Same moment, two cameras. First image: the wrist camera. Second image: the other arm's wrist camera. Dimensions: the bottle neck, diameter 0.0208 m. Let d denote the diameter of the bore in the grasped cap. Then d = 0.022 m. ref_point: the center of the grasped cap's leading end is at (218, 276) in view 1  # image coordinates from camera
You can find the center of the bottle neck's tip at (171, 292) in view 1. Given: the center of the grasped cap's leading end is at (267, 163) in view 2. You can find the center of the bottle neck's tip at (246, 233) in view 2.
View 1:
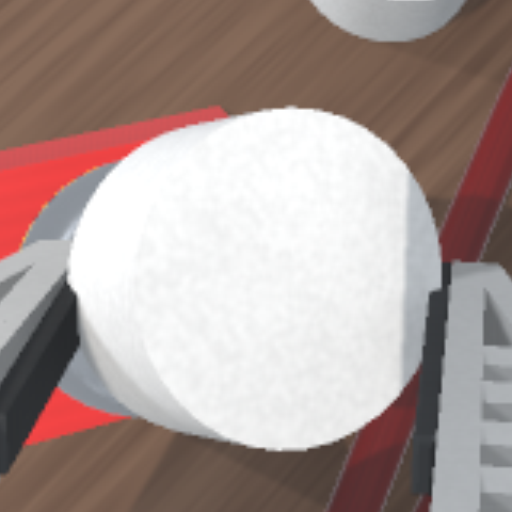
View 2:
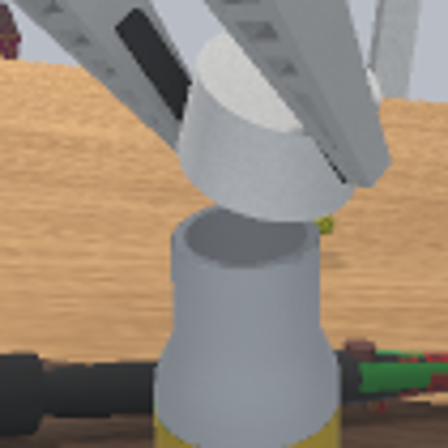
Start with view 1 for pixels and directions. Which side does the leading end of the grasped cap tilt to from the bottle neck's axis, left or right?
Left
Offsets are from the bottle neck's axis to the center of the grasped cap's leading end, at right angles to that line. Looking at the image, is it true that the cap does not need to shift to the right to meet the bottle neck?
Yes
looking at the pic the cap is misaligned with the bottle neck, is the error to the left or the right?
to the right
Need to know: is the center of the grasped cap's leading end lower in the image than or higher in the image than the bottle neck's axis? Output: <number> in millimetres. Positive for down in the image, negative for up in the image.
-1.6
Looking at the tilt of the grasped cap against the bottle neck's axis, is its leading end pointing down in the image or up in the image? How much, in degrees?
1.1° down
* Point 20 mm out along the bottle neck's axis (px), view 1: (196, 300)
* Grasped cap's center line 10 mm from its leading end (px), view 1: (273, 276)
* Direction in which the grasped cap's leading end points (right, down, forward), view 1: [-0.59, 0.12, 0.80]
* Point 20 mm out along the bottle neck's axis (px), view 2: (244, 99)
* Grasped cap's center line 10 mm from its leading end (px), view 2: (283, 103)
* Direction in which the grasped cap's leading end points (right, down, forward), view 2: [-0.24, 0.87, 0.43]
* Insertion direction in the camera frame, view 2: [-0.02, 0.96, 0.26]
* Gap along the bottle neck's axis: 10.9 mm
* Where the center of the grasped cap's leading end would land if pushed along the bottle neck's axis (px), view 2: (267, 236)
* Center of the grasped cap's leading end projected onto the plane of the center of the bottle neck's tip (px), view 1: (203, 273)
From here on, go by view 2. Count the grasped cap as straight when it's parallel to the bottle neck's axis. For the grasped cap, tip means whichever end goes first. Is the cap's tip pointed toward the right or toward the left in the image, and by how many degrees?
Toward the left, 12.3°
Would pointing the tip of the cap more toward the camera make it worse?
No
